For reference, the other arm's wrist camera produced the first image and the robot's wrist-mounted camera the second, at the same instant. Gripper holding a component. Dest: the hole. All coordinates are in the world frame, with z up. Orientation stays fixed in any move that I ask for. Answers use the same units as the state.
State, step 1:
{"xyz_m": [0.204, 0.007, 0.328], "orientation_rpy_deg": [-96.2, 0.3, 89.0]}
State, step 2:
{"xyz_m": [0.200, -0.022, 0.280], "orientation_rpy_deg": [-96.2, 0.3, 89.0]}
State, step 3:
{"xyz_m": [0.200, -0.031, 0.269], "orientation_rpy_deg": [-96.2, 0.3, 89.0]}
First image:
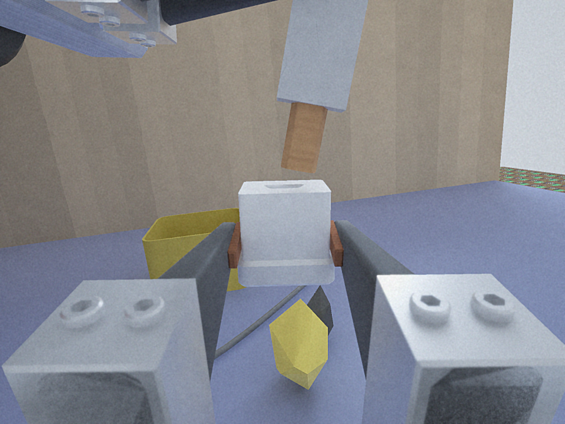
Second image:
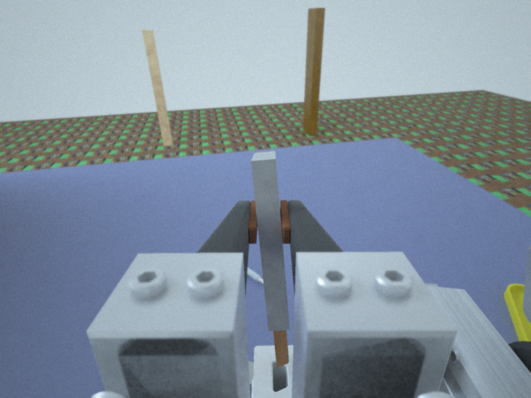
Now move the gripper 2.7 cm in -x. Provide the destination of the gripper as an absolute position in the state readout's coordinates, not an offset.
[0.173, -0.031, 0.269]
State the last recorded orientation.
[-96.2, 0.3, 89.0]
